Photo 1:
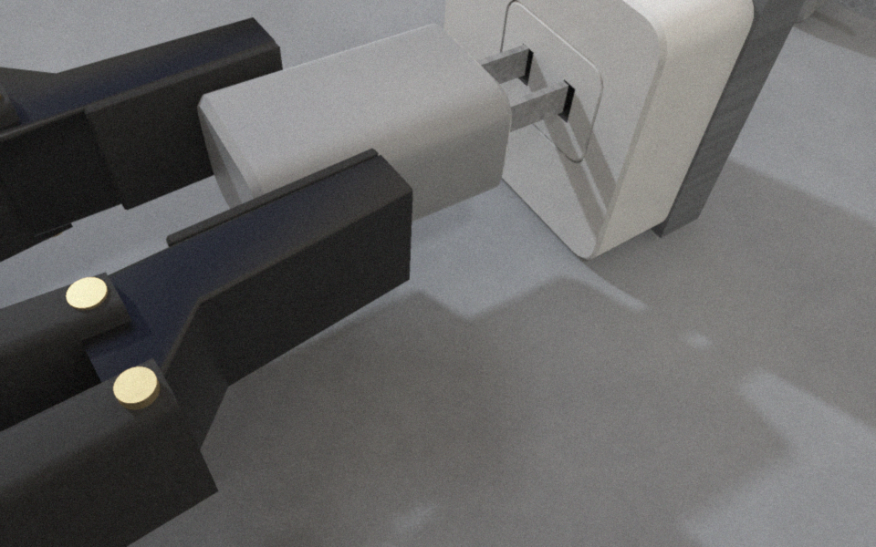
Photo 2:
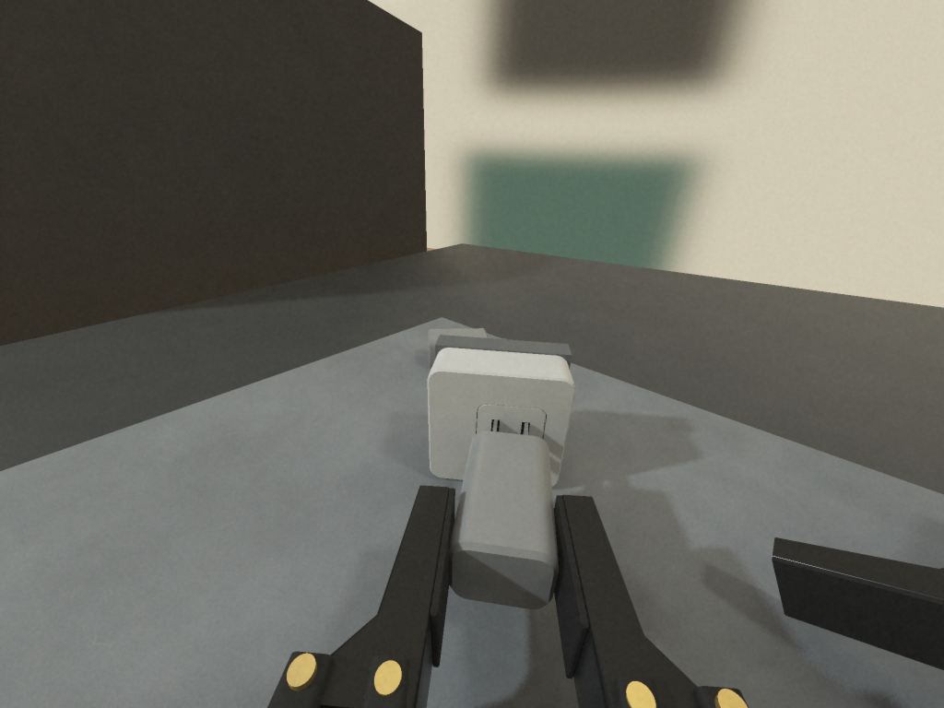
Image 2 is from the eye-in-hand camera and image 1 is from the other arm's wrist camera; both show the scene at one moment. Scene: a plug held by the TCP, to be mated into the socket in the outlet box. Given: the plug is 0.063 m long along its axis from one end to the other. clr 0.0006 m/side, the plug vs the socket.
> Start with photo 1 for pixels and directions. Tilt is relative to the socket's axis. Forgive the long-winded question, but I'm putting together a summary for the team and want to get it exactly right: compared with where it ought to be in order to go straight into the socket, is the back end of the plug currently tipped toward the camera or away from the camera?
Away

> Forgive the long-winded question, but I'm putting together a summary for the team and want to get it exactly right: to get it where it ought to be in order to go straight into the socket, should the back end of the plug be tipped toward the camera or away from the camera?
Toward

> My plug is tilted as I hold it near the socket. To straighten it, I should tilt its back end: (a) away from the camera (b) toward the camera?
b

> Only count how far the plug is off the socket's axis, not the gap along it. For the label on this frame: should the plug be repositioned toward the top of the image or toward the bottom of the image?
Bottom

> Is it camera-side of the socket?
Yes.

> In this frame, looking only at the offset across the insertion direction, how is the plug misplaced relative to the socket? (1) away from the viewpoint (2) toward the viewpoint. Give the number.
2
